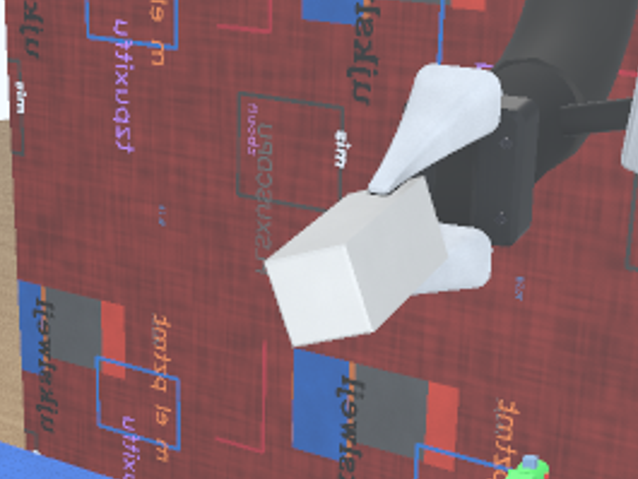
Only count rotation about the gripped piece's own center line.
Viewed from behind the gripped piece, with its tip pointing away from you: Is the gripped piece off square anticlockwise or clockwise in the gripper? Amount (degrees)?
Clockwise, 20 degrees

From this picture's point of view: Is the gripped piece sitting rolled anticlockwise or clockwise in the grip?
Anticlockwise
